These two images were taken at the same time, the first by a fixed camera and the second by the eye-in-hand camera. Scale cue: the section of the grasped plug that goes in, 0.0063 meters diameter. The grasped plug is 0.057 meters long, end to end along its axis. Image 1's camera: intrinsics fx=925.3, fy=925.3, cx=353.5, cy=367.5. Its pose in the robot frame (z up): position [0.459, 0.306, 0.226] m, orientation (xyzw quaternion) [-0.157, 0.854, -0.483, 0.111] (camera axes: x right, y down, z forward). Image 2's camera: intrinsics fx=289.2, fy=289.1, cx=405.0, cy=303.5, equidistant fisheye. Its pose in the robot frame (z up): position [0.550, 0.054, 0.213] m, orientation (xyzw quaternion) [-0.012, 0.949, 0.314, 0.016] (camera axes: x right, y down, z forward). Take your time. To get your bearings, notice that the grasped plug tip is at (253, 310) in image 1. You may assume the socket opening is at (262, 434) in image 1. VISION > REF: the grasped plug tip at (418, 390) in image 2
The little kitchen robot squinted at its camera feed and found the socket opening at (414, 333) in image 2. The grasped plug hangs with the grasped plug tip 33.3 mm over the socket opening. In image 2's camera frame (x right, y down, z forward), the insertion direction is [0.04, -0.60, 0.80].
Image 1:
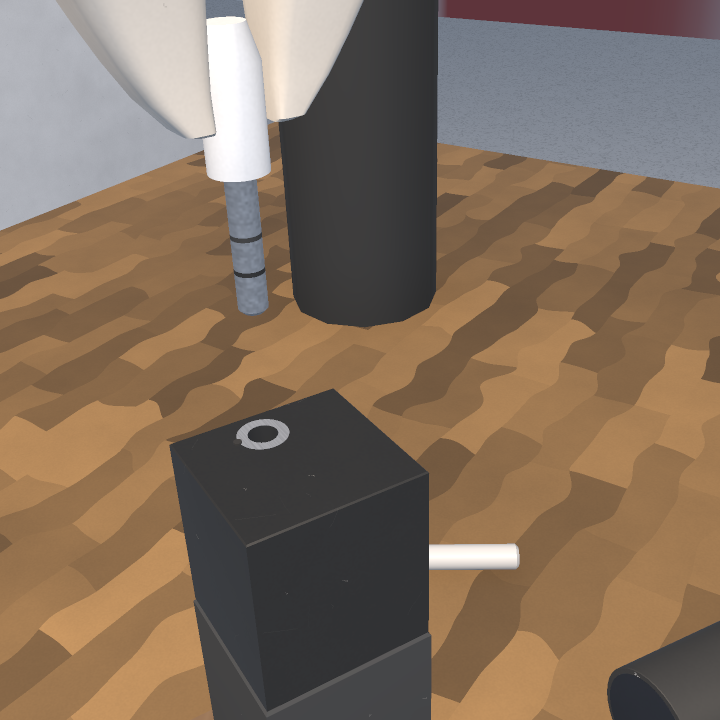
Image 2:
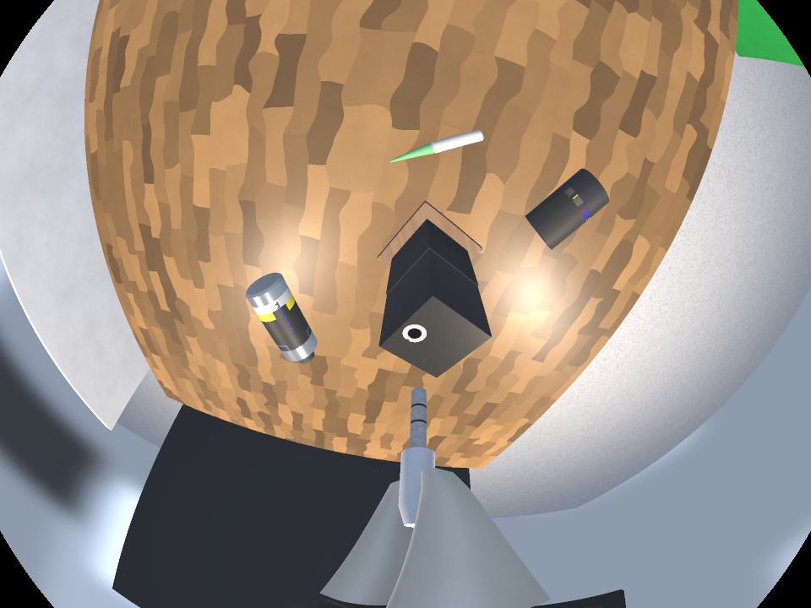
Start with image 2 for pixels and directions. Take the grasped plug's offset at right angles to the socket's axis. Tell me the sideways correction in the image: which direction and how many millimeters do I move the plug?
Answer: Left, 2.4 mm
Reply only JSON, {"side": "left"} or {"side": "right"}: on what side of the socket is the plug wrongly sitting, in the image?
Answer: {"side": "right"}
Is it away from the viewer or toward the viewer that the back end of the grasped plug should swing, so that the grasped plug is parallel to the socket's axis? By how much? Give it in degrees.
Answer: 0°
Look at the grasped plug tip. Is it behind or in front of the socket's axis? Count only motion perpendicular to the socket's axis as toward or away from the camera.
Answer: behind
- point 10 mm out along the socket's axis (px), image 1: (259, 397)
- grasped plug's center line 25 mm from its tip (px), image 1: (241, 196)
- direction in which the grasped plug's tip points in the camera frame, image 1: [0.04, 0.86, 0.51]
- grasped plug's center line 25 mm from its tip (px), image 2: (418, 442)
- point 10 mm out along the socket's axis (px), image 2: (414, 347)
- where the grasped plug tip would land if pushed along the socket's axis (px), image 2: (419, 337)
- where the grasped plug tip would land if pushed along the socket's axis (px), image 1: (267, 442)
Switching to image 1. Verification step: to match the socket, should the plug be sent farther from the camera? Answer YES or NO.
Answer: YES
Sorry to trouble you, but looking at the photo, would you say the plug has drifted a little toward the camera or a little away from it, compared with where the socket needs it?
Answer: toward
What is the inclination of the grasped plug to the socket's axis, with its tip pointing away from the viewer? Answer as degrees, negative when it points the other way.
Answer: 0
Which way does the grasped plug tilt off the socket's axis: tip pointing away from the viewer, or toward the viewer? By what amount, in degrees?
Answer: 0°
